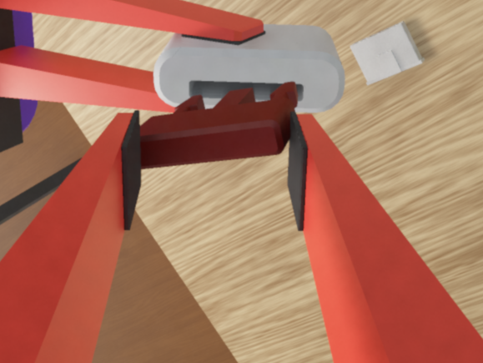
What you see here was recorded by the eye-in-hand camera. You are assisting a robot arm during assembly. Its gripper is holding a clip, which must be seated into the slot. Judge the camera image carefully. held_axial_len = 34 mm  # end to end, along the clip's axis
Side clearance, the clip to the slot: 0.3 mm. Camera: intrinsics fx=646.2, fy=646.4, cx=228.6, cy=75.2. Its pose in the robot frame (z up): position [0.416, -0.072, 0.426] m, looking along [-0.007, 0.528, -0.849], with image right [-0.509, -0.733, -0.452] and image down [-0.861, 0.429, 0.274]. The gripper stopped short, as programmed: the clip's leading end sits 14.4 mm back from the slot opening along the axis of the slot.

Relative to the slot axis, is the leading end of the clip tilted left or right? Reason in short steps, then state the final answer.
Leading end at (243, 96)
30 mm back along its center line: (204, 140)
If it were straight, that would be at (236, 144)
The difference has a component of 33.0 px left
At about 4.98 px/mm, that's 33.0 / 4.98 = 6.6 mm
Its back end leans asin(6.6 / 30) = 13° that way, so its leading end points right
Answer: Right
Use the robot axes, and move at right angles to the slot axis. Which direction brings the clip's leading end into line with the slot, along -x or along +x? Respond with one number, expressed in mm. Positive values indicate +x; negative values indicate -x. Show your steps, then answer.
Move right ≈ 0.4 mm, along [-0.62, -0.68, -0.39]
Move farther from the camera ≈ 3.1 mm, along [-0.76, 0.65, 0.06]
x: 0.4 × -0.62 + 3.1 × -0.76 = -2.6 mm
Answer: -2.6
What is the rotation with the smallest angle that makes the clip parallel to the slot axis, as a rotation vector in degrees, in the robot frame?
[10, -8, 0]
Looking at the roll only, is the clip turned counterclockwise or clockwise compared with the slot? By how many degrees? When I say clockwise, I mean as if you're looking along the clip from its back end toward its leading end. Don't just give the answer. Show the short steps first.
Across its leading end, its midline runs from (241, 88) to (245, 104)
Matched to the slot, that would run from (243, 88) to (243, 104)
So it's rolled about 14° counterclockwise
Answer: Counterclockwise, 14 degrees
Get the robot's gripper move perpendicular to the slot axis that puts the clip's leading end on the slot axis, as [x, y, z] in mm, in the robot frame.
[-2.6, 1.7, 0.0]
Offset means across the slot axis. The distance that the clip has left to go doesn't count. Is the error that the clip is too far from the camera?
No
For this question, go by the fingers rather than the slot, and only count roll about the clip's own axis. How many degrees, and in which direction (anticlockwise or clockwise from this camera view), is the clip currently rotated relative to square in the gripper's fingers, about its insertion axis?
14°, anticlockwise
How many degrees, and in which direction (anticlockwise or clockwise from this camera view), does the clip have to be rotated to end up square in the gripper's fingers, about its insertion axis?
14°, clockwise
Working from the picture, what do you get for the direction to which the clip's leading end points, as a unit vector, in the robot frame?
[0.08, 0.17, -0.98]
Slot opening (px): (245, 90)
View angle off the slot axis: 18 degrees
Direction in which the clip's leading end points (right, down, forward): [0.28, -0.26, 0.92]
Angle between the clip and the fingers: 18 degrees
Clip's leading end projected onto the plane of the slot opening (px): (245, 79)
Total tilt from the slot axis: 13 degrees
